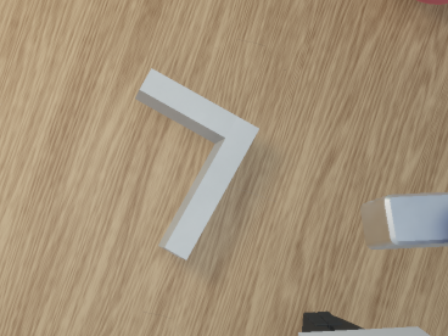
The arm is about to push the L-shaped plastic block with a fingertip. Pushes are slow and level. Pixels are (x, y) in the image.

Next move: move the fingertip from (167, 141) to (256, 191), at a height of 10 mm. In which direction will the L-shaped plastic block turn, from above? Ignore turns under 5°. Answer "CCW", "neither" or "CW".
neither
